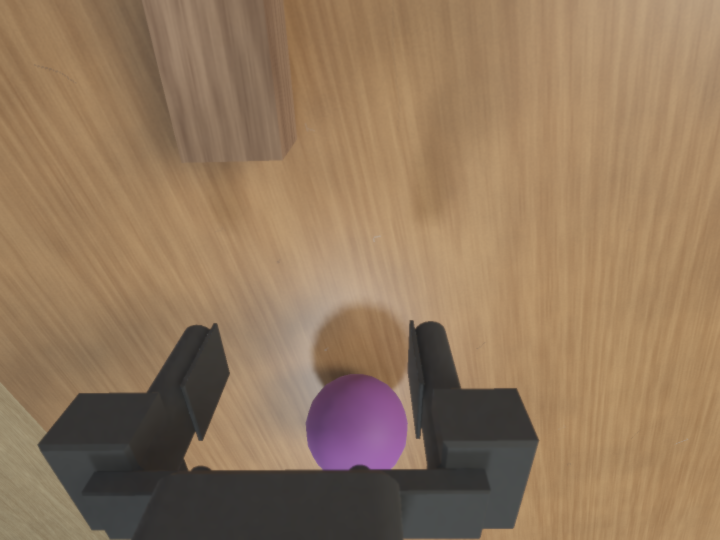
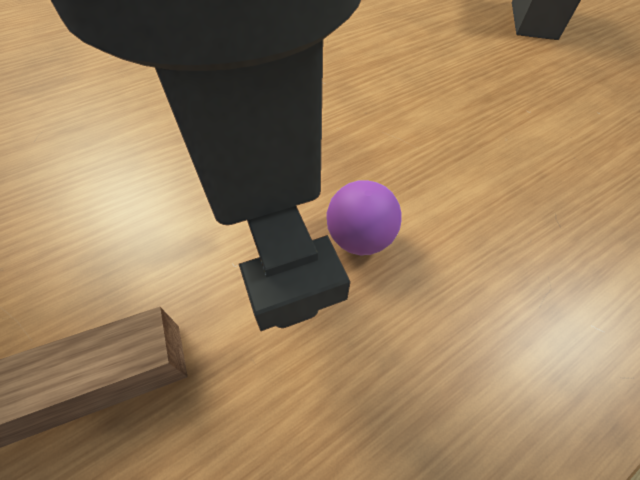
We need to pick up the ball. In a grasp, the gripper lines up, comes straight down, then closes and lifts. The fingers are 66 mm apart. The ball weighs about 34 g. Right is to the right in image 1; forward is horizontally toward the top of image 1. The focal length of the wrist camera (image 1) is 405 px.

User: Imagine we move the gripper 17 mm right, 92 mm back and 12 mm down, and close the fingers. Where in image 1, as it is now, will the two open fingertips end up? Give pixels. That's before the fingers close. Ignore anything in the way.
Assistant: [295, 475] and [428, 474]

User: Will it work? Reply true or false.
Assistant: false

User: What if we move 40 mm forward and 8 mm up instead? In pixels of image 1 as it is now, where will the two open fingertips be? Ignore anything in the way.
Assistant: [193, 263] and [418, 258]
